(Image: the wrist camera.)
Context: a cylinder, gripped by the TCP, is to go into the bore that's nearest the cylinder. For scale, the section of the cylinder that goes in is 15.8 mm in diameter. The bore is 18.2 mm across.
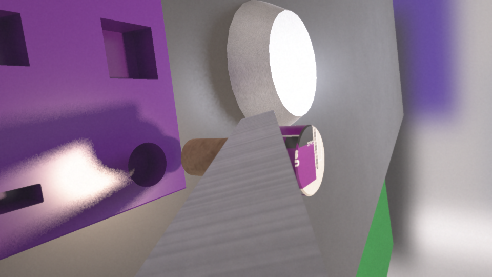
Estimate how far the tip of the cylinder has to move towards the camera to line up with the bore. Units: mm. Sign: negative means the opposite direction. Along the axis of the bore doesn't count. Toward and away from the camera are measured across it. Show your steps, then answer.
Tip at (194, 156), bore at (148, 164)
Gap along the axis ≈ 10.7 mm
Pushed straight in, it lands at (178, 156)
Its miss has a component of 29.2 px away from the camera
Scale that way ≈ 1.9 px/mm
Offset = 29.2 / 1.9 = 15.4 mm
Answer: 15.4
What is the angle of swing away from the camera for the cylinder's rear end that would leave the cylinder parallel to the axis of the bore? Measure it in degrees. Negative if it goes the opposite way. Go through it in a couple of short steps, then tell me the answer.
If it were straight, the cylinder would be seen about 44° from end-on
It's seen about 44° from end-on
Its rear end leans 44 - 44 = 0°
Answer: 0
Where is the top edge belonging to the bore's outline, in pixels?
(149, 142)
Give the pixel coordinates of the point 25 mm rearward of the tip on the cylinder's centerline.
(241, 158)
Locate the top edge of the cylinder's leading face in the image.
(195, 138)
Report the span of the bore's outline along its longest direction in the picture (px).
45
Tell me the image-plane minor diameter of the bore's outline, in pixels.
38
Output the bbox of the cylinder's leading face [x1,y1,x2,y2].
[180, 138, 207, 175]
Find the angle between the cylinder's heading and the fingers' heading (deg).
62
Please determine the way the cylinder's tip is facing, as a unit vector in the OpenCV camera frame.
[-0.81, 0.02, 0.58]
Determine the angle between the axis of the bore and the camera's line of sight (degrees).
35
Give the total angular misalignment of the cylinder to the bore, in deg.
1
